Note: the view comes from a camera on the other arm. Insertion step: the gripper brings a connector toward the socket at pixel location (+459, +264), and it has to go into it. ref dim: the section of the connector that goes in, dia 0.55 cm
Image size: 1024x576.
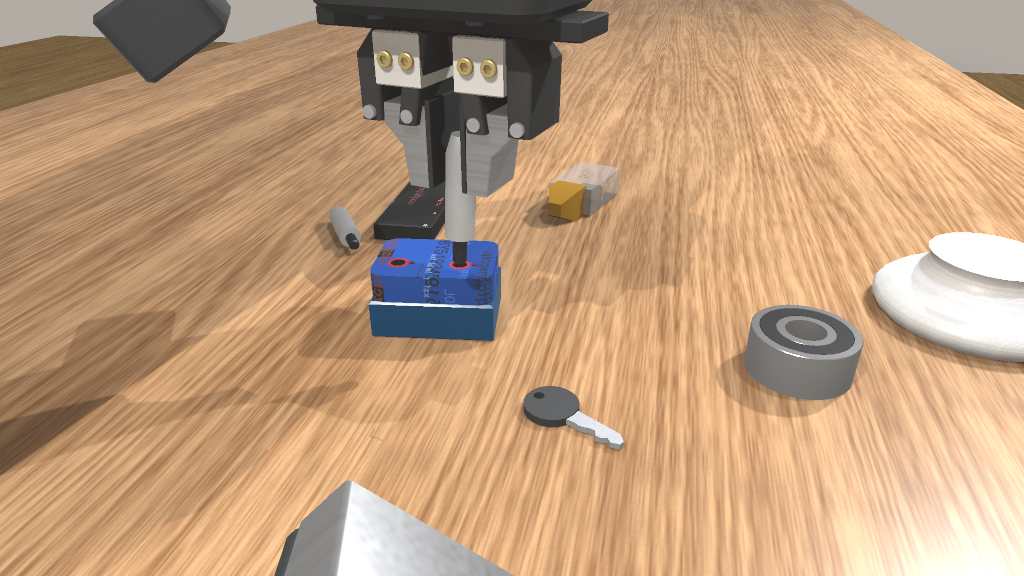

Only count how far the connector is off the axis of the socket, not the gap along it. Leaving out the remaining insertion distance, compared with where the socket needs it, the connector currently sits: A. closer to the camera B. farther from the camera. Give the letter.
A

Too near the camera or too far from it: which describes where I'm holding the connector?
Too near the camera.

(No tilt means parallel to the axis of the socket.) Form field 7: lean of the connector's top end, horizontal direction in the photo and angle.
Right, 3°
